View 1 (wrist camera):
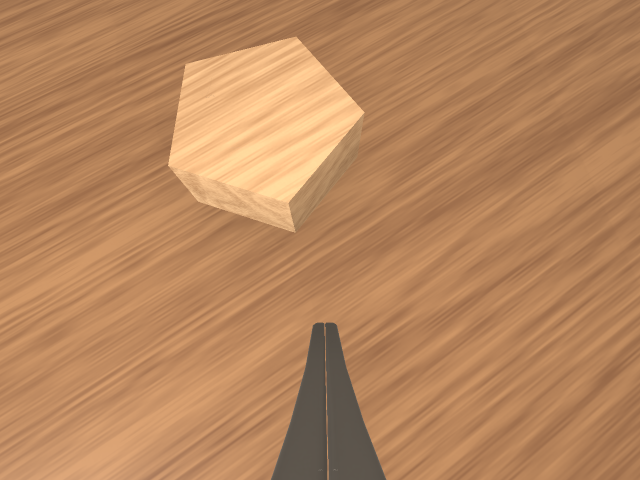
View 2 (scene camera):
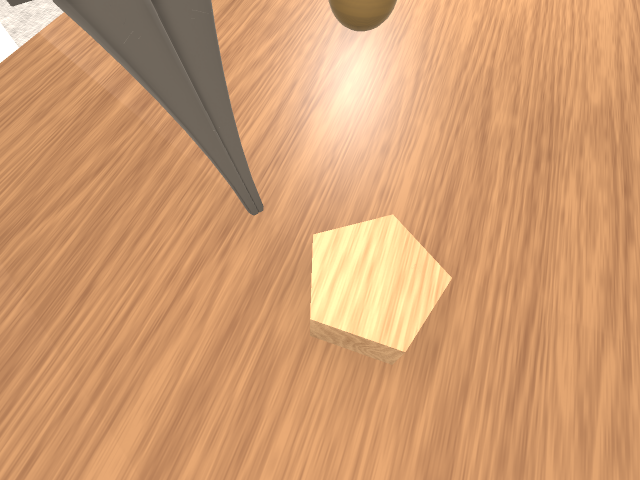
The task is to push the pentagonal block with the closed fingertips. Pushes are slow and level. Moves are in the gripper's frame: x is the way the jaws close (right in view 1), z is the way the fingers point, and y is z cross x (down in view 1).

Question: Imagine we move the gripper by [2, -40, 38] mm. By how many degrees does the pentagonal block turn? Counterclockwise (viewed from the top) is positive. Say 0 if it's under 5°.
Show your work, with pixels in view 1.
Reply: The push goes from [324, 330] to [328, 159].
In view 1, it goes mostly up.
The center of mass is at [267, 136]. Projected to the push's height, it's at [268, 142].
The push's line passes right of the center of mass.
Pushing up, right of the center of mass, turns it counterclockwise.
Answer: 16

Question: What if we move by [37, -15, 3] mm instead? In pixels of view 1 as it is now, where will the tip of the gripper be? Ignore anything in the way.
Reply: [458, 278]
